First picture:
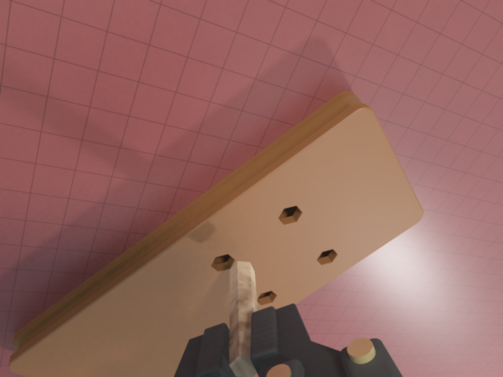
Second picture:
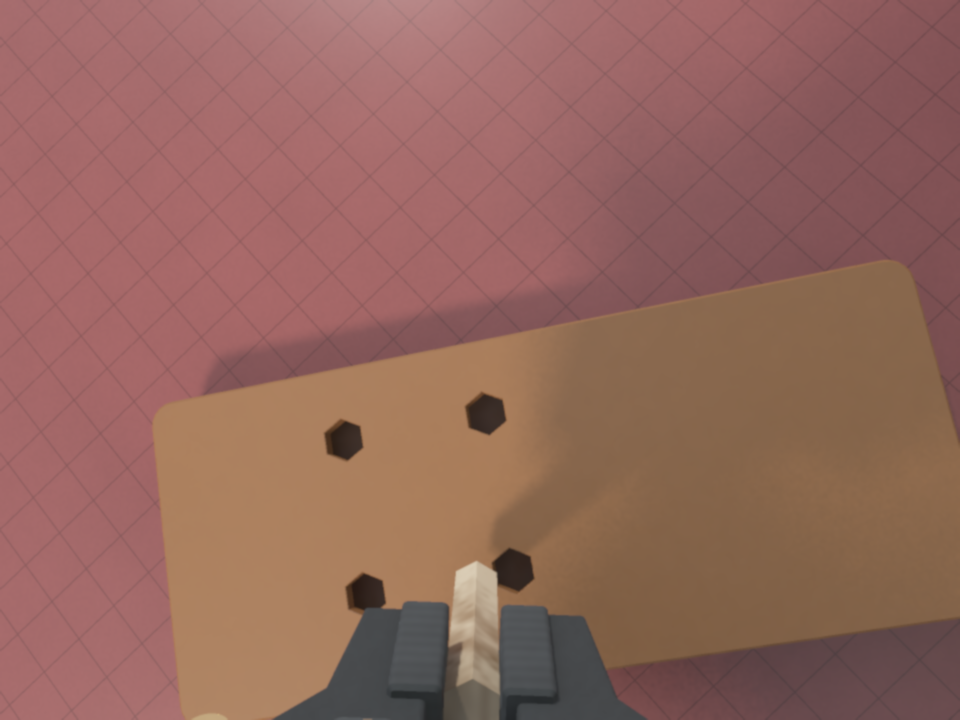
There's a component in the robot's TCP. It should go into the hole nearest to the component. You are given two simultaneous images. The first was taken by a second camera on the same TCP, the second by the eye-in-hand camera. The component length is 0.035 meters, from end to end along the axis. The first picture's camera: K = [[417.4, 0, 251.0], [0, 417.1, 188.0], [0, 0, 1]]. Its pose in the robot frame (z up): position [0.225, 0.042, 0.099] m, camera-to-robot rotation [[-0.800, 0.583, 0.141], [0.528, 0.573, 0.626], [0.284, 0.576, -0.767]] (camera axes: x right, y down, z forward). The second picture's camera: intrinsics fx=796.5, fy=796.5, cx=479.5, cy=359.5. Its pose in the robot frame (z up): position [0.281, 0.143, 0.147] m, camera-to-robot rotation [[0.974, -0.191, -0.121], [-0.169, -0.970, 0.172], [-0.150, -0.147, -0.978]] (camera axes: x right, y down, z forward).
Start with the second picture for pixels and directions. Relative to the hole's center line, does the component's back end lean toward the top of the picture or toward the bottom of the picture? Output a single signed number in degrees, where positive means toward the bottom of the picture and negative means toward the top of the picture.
+16
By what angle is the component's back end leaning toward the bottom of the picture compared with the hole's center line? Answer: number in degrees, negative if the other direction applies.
+16
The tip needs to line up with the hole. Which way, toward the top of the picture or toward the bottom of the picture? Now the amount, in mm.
Up, 1.2 mm
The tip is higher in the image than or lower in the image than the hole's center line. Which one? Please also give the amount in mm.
Lower, 1.2 mm
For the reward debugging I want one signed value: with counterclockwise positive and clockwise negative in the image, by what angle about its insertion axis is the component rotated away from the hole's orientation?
-13°
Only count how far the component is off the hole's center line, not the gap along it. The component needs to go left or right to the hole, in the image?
Right
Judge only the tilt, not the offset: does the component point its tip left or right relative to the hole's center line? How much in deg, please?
Left, 8°
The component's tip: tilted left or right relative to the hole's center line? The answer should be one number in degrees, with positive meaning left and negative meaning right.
+8
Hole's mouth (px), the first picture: [222, 263]
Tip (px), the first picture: [242, 270]
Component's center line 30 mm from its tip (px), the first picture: [245, 349]
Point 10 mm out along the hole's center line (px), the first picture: [230, 287]
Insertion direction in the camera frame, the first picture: [-0.28, -0.58, 0.77]
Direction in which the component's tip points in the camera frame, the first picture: [-0.04, -0.42, 0.91]
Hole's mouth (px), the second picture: [513, 571]
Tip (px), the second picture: [476, 583]
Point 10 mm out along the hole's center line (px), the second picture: [505, 578]
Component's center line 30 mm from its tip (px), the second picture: [472, 686]
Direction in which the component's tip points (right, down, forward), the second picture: [0.01, -0.14, 0.99]
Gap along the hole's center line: 7.3 mm
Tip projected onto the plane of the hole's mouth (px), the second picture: [482, 577]
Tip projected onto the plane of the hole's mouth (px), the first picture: [235, 253]
